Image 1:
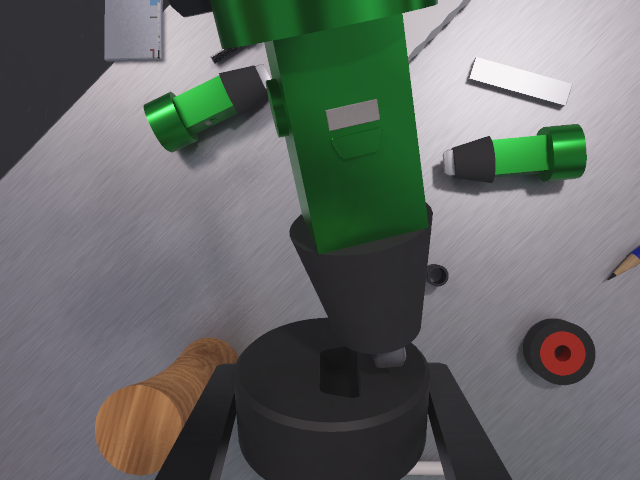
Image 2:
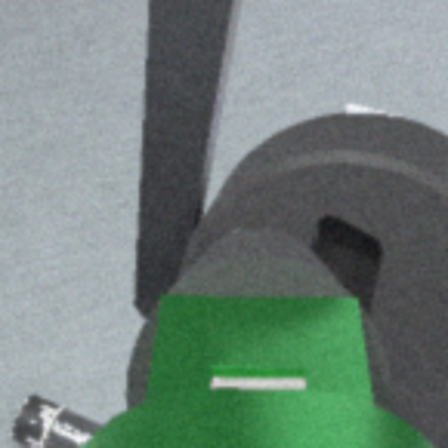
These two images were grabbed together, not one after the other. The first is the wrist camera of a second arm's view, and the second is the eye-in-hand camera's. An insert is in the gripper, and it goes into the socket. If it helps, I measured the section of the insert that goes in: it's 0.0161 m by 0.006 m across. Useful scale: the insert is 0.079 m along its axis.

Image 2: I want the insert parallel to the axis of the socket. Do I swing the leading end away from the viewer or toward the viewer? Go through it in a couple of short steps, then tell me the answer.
Leading end at (258, 289)
30 mm back along its center line: (258, 406)
If it were straight, that would be at (200, 411)
The difference has a component of 24.4 px toward the viewer
At about 9.18 px/mm, that's 24.4 / 9.18 = 2.7 mm
Its back end leans asin(2.7 / 30) = 5° that way, so its leading end points away from the viewer
=> Toward
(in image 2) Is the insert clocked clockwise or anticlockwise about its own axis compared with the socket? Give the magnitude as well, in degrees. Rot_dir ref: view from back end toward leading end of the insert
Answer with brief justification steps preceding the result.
Across its leading end, its midline runs from (236, 289) to (280, 289)
Matched to the socket, that would run from (236, 285) to (280, 293)
So it's rolled about 10° anticlockwise
=> Anticlockwise, 10 degrees
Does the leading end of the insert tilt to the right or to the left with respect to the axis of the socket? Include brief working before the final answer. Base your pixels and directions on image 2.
Leading end at (258, 289)
30 mm back along its center line: (258, 406)
If it were straight, that would be at (200, 411)
The difference has a component of 51.3 px to the right
At about 10.59 px/mm, that's 51.3 / 10.59 = 4.8 mm
Its back end leans asin(4.8 / 30) = 9° that way, so its leading end points to the left
=> Left
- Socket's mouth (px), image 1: (339, 370)
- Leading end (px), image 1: (381, 349)
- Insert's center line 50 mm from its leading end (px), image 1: (337, 94)
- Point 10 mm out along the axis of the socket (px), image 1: (339, 326)
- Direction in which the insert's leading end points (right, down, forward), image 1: [0.19, 0.90, 0.38]
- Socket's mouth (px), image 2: (337, 292)
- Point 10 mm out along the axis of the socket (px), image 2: (324, 328)
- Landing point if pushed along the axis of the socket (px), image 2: (266, 272)
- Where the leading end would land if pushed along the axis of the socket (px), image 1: (381, 370)
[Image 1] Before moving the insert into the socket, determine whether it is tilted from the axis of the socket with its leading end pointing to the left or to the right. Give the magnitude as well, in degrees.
Right, 10 degrees
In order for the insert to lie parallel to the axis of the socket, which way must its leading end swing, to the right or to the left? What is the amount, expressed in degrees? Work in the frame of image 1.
Left, 10 degrees
